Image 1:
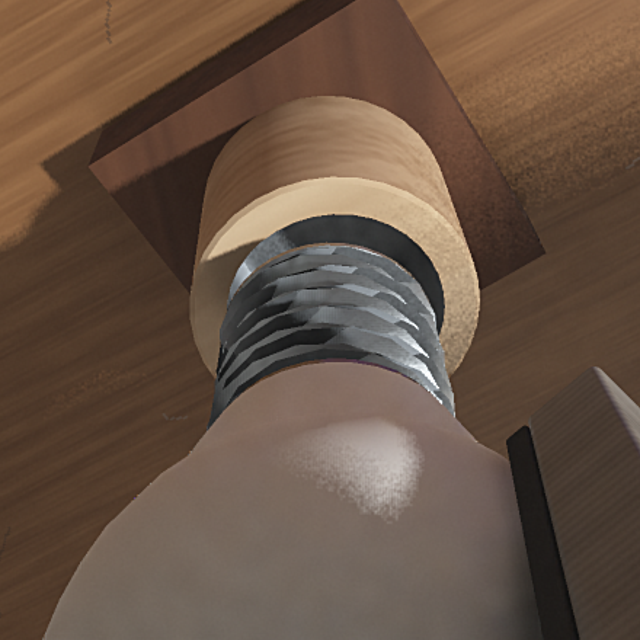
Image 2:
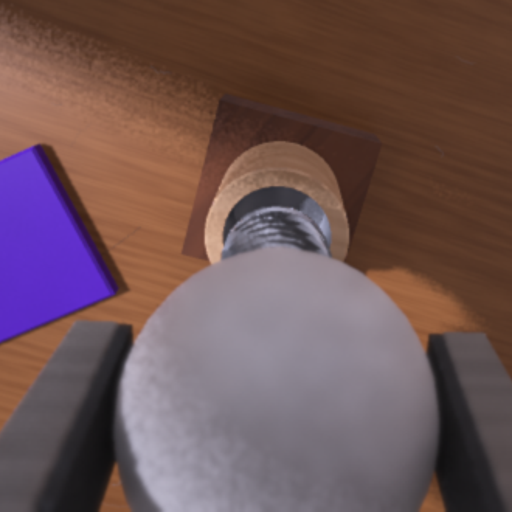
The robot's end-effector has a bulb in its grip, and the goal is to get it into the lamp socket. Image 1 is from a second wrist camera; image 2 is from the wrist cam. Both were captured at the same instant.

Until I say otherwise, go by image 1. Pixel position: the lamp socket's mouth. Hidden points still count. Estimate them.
(336,313)
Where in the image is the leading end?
(329,333)
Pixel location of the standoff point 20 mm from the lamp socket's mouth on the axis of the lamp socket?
(352,464)
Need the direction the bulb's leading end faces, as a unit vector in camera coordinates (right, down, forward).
[-0.07, -0.44, 0.89]
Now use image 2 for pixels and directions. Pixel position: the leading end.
(276,255)
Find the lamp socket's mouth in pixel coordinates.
(277,238)
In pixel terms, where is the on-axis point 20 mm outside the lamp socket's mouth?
(272,296)
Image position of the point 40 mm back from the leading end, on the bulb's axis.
(278,439)
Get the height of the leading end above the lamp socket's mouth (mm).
4 mm
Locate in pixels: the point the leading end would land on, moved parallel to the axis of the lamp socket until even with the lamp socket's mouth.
(277,244)
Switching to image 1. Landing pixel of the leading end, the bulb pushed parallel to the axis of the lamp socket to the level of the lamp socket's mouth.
(327,305)
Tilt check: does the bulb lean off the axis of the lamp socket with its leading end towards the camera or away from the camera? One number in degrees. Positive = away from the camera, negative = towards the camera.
-1
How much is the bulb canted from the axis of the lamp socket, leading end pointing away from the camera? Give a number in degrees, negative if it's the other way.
-1
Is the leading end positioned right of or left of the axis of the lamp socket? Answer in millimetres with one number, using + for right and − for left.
-1
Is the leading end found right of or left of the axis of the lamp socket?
left
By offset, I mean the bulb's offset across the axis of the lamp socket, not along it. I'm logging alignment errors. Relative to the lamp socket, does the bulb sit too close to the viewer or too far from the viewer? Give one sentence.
It sits too close to the viewer.
